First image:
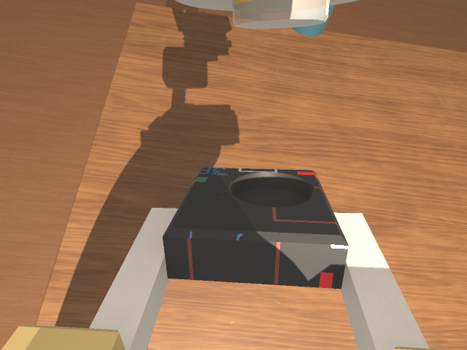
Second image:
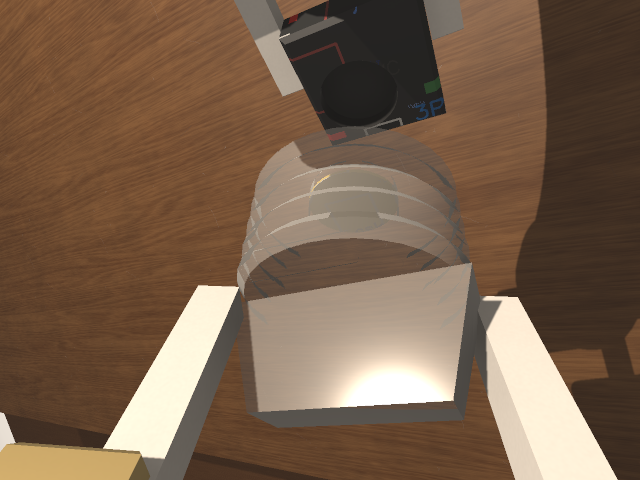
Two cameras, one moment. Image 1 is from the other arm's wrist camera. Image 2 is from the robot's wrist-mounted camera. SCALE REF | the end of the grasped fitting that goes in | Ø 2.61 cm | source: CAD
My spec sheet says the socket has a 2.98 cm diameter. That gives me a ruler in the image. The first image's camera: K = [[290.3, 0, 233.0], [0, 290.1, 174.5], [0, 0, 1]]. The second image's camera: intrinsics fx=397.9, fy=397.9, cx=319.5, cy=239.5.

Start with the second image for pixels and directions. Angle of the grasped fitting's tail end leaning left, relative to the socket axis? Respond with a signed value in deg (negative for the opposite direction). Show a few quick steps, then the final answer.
Tip at [353, 191]
50 mm back along its center line: [352, 349]
If it were straight, that would be at [348, 350]
The difference has a component of 3.8 px right
At about 4.39 px/mm, that's 3.8 / 4.39 = 0.9 mm
Its tail end leans asin(0.9 / 50) = 1° that way, so its tip points left
Answer: -1
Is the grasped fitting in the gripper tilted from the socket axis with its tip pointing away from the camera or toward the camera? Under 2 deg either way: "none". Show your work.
Tip at [353, 191]
50 mm back along its center line: [352, 349]
If it were straight, that would be at [348, 350]
The difference has a component of 1.1 px toward the camera
At about 1.63 px/mm, that's 1.1 / 1.63 = 0.7 mm
Its tail end leans asin(0.7 / 50) = 1° that way, so its tip points away from the camera
Answer: none
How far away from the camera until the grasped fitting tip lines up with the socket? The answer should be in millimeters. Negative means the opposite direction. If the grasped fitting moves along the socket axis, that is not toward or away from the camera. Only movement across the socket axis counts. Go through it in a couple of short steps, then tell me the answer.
The second image: tip at [353, 191], socket at [358, 97]
The first image: tip at [279, 24], socket at [271, 187]
Let g be the gap along the axis, d the offset away from the second image's camera, and s the offset to the right in the second image
s ≈ -0.9 mm
In the second image it looks 26.8 mm out along the axis: 0.56 g + 0.83 d = 26.8
In the first image it looks 45.8 mm out along the axis: 0.91 g + 0.39 d + 0.13 s = 45.8
Solving: g = 51.5 mm, d = -2.5 mm
Answer: +2.5
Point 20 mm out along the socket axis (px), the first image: [273, 131]
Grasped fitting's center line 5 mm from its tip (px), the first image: [279, 4]
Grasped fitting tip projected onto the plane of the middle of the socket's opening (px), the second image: [356, 92]
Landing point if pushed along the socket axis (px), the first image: [271, 190]
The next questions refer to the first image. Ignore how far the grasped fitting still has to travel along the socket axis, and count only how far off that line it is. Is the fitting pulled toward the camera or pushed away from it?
pulled
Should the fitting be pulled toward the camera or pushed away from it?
pushed
